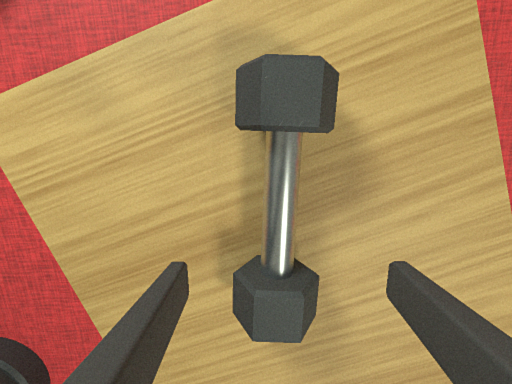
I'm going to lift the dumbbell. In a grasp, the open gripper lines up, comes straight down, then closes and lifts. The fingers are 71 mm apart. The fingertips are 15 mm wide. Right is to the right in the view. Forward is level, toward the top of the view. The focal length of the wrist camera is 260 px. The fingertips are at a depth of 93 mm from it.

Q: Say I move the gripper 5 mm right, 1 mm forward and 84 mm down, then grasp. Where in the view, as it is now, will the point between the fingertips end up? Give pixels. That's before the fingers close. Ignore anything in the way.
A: [281, 208]

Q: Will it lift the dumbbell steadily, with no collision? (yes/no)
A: no

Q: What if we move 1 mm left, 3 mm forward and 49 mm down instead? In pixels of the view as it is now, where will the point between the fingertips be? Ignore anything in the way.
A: [276, 223]

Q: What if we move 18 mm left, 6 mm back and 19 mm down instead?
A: [241, 266]
